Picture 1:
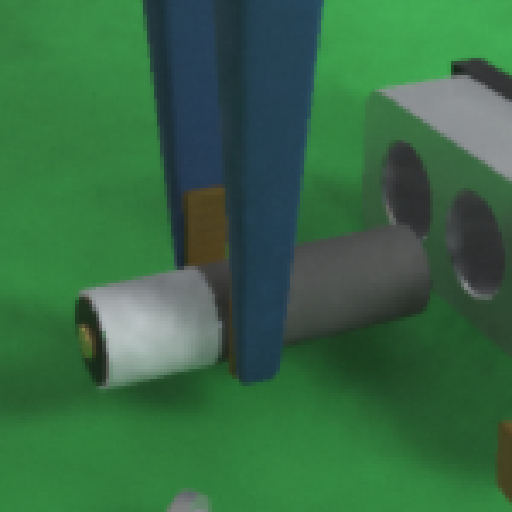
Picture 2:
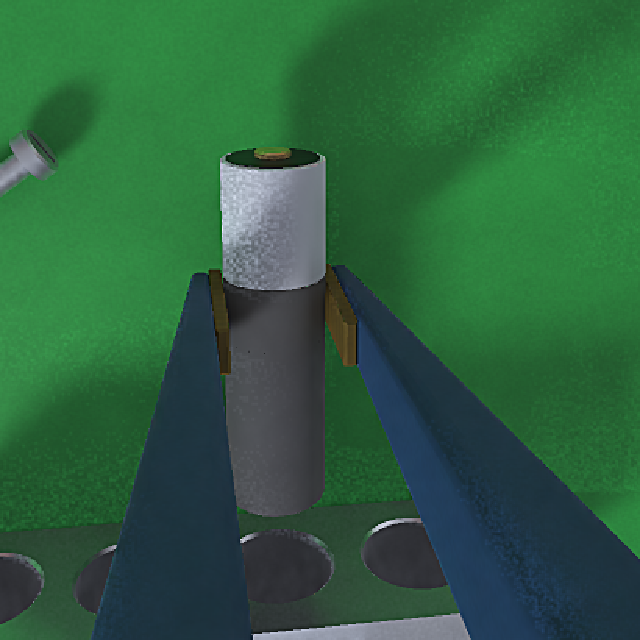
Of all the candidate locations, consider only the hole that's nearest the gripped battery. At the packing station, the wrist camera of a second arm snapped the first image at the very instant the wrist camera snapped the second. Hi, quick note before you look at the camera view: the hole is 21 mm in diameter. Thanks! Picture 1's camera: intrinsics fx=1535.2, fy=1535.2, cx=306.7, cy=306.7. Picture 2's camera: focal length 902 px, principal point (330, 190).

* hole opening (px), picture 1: (474, 244)
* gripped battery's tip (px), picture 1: (408, 268)
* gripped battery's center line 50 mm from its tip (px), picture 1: (169, 323)
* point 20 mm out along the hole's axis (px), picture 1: (385, 264)
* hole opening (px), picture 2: (277, 563)
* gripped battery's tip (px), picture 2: (276, 489)
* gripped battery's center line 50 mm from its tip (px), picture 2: (273, 239)
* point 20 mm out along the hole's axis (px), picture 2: (276, 471)
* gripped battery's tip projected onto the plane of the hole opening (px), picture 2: (277, 556)
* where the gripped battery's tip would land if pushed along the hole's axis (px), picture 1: (473, 254)
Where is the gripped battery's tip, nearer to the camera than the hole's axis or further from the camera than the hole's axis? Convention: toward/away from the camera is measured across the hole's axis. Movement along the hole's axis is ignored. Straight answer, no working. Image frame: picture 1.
further
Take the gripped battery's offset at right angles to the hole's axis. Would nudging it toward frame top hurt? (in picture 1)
No
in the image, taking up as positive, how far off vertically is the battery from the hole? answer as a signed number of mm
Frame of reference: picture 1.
-1.8 mm
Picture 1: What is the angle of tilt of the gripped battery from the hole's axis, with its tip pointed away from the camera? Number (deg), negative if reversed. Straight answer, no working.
0
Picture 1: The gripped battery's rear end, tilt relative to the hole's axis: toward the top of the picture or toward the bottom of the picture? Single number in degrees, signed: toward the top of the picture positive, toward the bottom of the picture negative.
0
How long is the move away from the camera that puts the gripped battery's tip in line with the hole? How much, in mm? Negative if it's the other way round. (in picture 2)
-2.2
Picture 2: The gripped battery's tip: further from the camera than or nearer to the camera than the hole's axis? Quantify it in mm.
further, 2.2 mm
